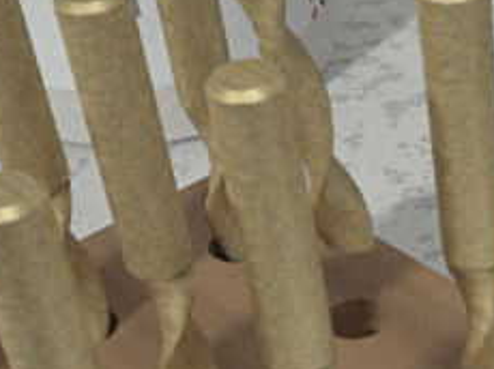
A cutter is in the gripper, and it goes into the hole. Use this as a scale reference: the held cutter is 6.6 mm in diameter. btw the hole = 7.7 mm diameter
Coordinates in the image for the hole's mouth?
(356,318)
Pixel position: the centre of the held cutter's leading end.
(348,242)
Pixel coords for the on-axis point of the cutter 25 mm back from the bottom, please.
(279,55)
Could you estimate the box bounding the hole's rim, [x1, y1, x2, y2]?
[323, 298, 390, 339]
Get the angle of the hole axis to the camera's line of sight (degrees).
53°
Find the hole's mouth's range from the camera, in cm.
18.1 cm
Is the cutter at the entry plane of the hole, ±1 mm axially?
no
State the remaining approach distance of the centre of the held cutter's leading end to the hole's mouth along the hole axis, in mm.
9.9 mm
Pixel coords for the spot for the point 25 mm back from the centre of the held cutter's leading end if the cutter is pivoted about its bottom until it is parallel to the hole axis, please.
(315,31)
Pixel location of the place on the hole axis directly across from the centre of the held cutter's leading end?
(345,246)
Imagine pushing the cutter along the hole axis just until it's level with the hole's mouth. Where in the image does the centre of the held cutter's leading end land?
(359,314)
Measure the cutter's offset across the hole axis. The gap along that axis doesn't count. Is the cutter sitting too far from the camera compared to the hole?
Yes
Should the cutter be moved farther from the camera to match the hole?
No
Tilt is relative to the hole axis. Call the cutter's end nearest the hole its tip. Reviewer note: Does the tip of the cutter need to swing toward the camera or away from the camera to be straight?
The tip needs to swing 7° toward the camera.
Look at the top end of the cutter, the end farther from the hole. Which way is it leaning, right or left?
Left
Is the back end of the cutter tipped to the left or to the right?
left
